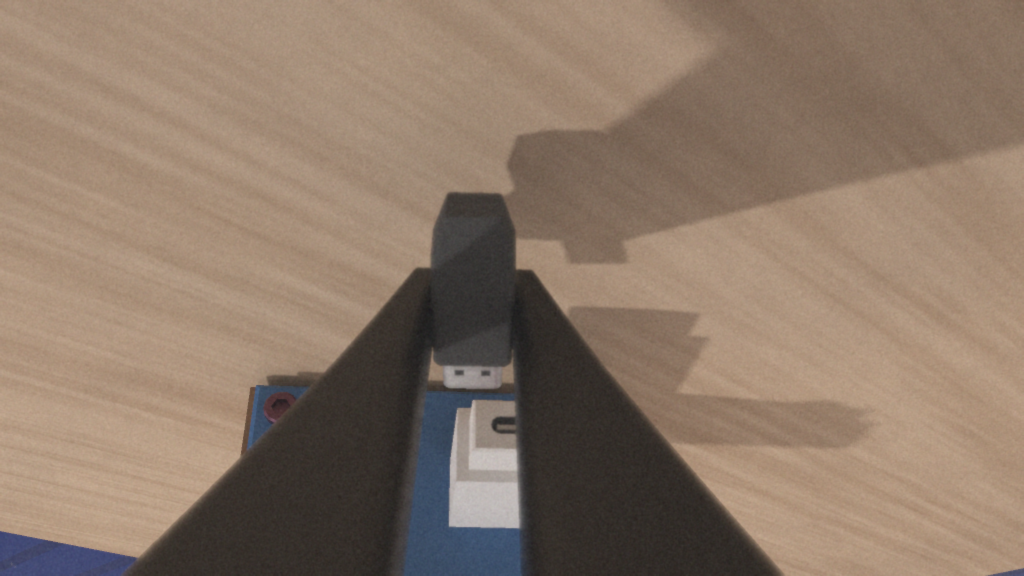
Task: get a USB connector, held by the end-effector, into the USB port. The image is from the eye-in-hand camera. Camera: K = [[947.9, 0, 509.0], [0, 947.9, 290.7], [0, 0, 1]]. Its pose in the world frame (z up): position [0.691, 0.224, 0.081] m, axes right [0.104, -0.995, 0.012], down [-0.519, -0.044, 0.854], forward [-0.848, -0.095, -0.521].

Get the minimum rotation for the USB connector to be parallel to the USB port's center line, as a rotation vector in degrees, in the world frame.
[0, -18, -4]
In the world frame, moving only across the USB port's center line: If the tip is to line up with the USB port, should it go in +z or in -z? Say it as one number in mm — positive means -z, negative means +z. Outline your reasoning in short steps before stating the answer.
Move right ≈ 8.1 mm, along [0.00, -0.98, 0.20]
Move away from the camera ≈ 1.1 mm, along [0.00, -0.20, -0.98]
z: 8.1 × 0.2 + 1.1 × -0.98 = 0.5 mm
=> -0.5
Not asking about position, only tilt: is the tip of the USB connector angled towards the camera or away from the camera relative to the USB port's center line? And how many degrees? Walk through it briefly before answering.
If it were straight, the USB connector would be seen about 26° from end-on
It's seen about 44° from end-on
Its back end leans 44 - 26 = 18° away from the camera, so its tip points towards the camera
=> towards, 18°
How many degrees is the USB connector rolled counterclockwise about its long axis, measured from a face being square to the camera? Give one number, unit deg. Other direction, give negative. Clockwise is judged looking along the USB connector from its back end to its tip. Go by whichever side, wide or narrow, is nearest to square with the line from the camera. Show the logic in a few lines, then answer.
Across its tip, its midline runs from [443, 382] to [501, 383]
Square to the camera, that would run from [443, 383] to [501, 383]
So it's rolled about 1° clockwise
=> -1
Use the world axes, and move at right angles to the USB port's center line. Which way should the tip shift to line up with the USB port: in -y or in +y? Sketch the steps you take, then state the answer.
Move right ≈ 8.1 mm, along [0.00, -0.98, 0.20]
Move away from the camera ≈ 1.1 mm, along [0.00, -0.20, -0.98]
y: 8.1 × -0.98 + 1.1 × -0.2 = -8.2 mm
=> -y
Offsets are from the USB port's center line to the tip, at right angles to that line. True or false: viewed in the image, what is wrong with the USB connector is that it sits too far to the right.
False
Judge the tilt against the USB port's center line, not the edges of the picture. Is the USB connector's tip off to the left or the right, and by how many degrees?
The right, 7°
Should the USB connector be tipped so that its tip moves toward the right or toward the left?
Its tip should move toward the left.
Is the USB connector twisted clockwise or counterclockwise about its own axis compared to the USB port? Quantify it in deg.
clockwise, 2°
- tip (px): [472, 383]
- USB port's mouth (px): [519, 425]
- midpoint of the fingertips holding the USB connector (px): [474, 296]
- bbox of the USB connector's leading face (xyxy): [443, 376, 501, 389]
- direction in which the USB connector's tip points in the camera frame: [-0.03, 0.76, 0.64]
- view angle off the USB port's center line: 24°
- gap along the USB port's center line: 13.1 mm
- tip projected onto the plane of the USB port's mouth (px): [466, 420]
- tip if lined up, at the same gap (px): [529, 388]
